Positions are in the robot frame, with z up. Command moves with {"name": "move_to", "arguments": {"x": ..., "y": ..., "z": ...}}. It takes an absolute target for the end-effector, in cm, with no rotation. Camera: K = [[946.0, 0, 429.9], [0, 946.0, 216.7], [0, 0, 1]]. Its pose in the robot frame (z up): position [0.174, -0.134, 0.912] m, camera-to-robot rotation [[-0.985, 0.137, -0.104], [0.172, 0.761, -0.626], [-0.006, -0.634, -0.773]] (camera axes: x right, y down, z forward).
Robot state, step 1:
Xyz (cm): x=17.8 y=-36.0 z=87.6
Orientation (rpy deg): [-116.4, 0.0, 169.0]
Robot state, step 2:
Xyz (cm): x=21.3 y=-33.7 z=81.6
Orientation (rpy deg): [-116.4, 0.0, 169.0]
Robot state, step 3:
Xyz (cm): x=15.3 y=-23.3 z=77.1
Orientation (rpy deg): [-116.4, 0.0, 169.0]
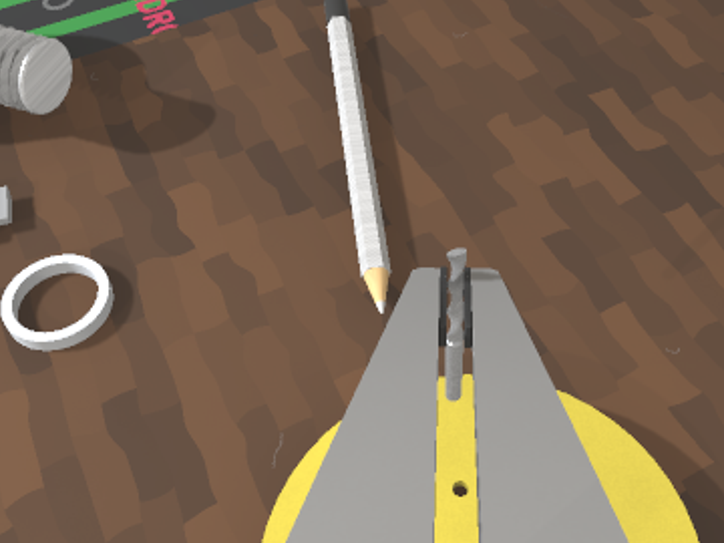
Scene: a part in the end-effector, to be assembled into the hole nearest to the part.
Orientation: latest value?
[-116.4, 0.0, 169.0]
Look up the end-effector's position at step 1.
x=17.8 y=-36.0 z=87.6
